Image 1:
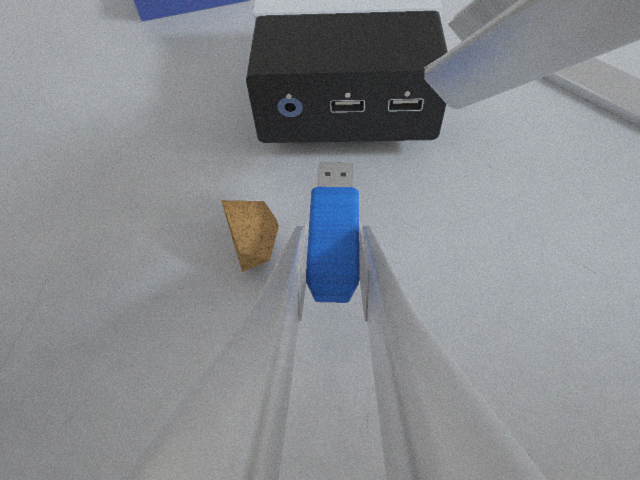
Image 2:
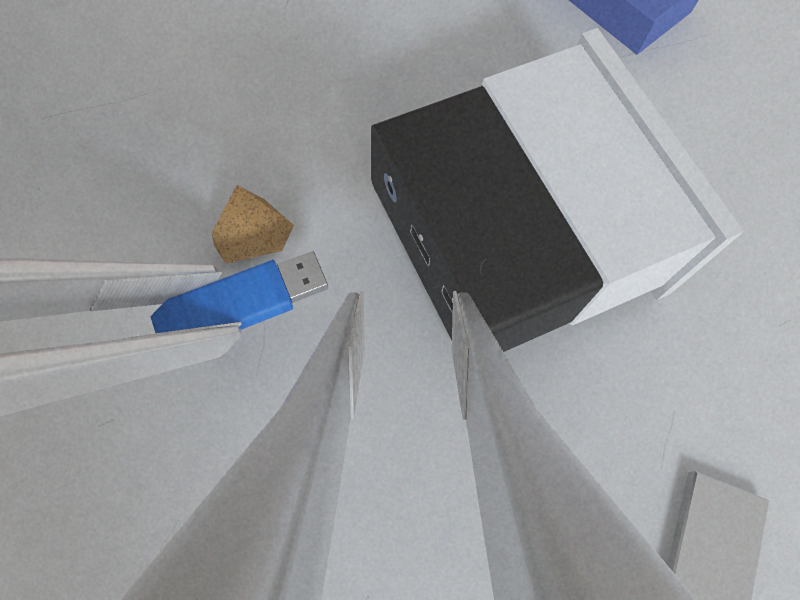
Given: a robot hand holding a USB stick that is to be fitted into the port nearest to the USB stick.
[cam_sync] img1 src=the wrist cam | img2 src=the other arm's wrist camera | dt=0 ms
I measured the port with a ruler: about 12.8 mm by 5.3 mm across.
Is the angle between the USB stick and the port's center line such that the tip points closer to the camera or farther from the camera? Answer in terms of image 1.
Closer

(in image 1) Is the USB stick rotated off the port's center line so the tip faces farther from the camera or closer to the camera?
Closer

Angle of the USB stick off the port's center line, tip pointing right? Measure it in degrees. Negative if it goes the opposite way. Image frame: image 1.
1

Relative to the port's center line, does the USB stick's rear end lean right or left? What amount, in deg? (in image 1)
1 degree left

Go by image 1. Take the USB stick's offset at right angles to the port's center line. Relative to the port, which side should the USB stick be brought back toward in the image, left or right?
Right

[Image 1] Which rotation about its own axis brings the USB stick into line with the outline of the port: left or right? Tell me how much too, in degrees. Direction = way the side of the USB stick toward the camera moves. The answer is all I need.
1 degree left

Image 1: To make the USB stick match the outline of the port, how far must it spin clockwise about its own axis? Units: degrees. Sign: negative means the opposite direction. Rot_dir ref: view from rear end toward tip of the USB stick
-1
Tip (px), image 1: (335, 165)
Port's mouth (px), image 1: (347, 106)
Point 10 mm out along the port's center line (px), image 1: (347, 123)
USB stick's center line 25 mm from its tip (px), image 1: (334, 224)
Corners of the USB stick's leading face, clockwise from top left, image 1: (318, 161), (353, 161), (352, 170), (319, 169)
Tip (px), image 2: (321, 269)
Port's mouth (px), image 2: (420, 245)
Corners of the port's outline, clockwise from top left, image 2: (412, 224), (429, 258), (428, 266), (411, 232)
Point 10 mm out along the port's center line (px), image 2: (391, 257)
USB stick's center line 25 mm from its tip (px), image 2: (243, 299)
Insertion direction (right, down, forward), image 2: [0.91, -0.38, 0.17]
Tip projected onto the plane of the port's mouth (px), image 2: (413, 233)
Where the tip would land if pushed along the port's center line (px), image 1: (335, 106)
